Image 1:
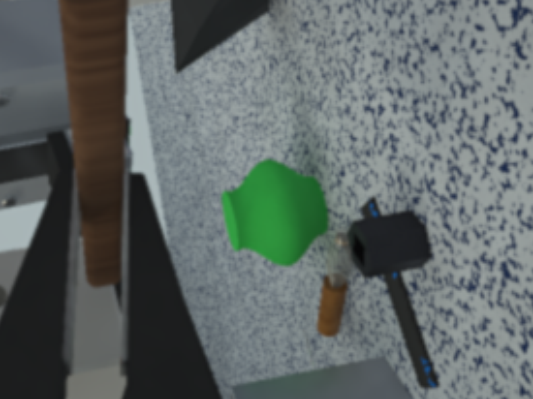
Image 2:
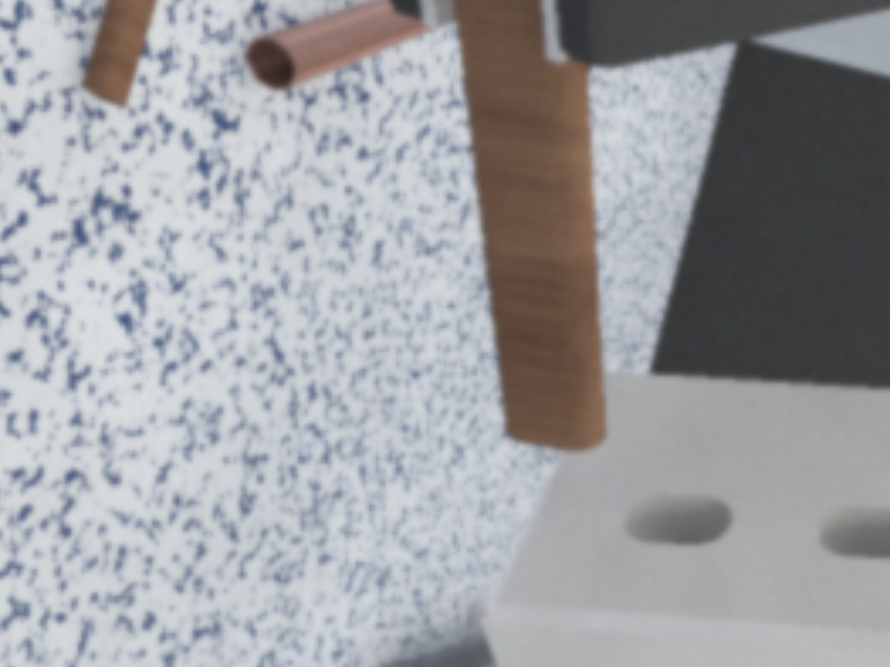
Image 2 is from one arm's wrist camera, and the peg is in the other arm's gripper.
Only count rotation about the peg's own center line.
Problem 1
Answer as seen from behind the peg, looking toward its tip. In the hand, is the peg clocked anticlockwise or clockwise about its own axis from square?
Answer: anticlockwise

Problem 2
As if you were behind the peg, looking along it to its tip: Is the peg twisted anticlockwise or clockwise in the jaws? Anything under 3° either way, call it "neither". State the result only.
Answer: anticlockwise

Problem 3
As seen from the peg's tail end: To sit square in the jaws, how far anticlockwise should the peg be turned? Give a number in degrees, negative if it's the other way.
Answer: -12

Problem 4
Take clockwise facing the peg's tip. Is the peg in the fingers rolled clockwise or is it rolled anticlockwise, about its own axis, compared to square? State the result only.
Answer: clockwise
